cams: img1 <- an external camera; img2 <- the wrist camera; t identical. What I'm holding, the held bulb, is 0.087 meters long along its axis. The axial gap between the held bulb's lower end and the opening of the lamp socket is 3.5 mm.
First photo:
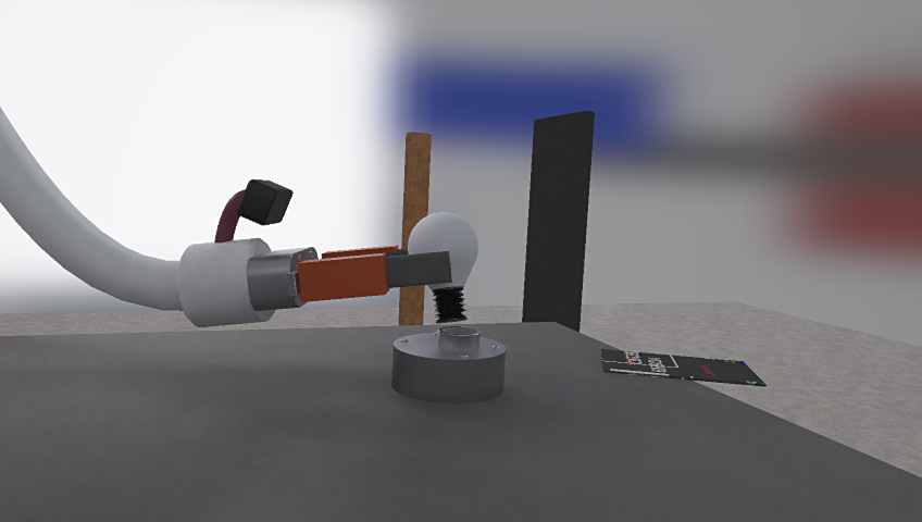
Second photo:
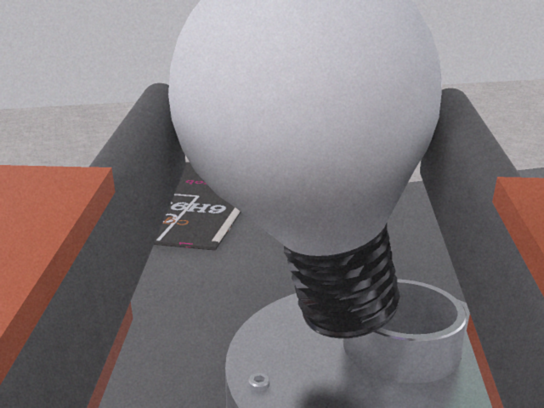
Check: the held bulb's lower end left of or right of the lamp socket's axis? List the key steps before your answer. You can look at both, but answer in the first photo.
Bottom at x=451, y=321, lamp socket at x=459, y=330
Gap along the axis ≈ 3.5 mm
Pushed straight in, it lands at x=451, y=326
Its miss has a component of 8.4 px left
Scale that way ≈ 1.3 px/mm
Offset = 8.4 / 1.3 = 6.5 mm
Answer: Left
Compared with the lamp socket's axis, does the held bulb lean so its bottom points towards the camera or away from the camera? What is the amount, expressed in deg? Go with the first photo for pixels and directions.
Towards, 14°
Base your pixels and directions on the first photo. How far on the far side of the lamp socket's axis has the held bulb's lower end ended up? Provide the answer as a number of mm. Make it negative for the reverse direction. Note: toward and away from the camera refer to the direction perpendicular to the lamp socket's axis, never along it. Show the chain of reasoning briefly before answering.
The first photo: bottom at x=451, y=321, lamp socket at x=459, y=330
The second photo: bottom at x=350, y=306, lamp socket at x=405, y=306
Let g be the gap along the axis, d the offset away from the first photo's camera, and s the offset to the right in the first photo
s ≈ -6.5 mm
In the first photo it looks 6.7 mm out along the axis: 0.98 g + 0.21 d = 6.7
In the second photo it looks -13.7 mm across the axis (right is positive): -0.98 d - 0.22 s = -13.7
Solving: g = 3.5 mm, d = 15.4 mm
Answer: 15.4
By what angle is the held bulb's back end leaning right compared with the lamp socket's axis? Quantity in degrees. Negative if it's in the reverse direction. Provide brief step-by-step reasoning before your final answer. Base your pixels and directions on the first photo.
Bottom at x=451, y=321
50 mm back along its center line: x=444, y=258
If it were straight, that would be at x=454, y=258
The difference has a component of 10.4 px left
At about 1.28 px/mm, that's 10.4 / 1.28 = 8.1 mm
Its back end leans asin(8.1 / 50) = 9° that way, so its bottom points right
Answer: -9
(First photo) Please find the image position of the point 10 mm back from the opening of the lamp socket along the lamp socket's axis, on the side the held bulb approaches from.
x=460, y=317
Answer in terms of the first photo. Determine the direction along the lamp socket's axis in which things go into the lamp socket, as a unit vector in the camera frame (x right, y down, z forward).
[-0.05, 0.99, 0.11]
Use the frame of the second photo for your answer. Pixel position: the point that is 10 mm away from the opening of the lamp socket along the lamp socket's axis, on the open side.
x=408, y=273
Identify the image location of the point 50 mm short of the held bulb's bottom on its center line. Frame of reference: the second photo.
x=312, y=131
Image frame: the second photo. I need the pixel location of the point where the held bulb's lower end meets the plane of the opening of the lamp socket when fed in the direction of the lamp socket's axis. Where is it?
x=349, y=317
